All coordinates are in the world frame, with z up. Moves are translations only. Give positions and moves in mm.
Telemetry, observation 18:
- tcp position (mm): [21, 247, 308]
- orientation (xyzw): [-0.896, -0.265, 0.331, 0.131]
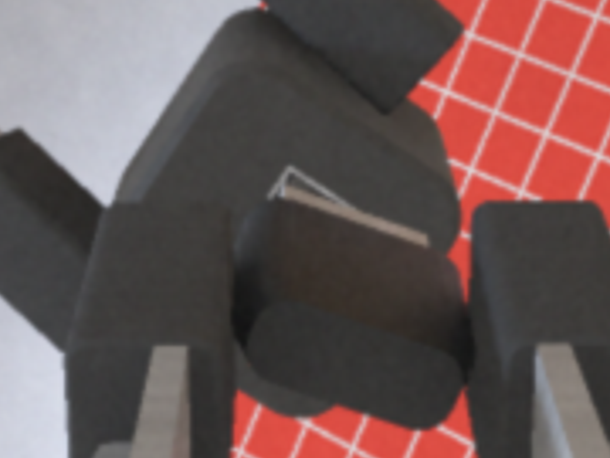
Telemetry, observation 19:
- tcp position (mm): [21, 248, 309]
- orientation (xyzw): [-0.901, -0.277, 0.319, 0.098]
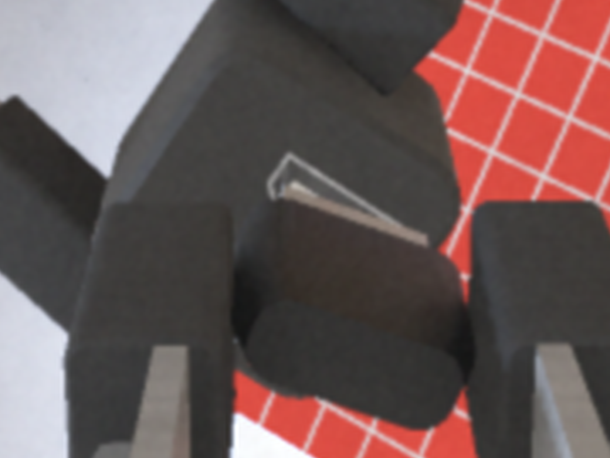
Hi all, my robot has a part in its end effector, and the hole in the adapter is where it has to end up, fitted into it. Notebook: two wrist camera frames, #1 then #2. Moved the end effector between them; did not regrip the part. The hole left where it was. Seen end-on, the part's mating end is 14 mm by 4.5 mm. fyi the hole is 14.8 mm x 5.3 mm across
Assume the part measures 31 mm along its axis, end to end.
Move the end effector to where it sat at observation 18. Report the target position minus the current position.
[0, -1, -1]

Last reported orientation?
[-0.901, -0.277, 0.319, 0.098]
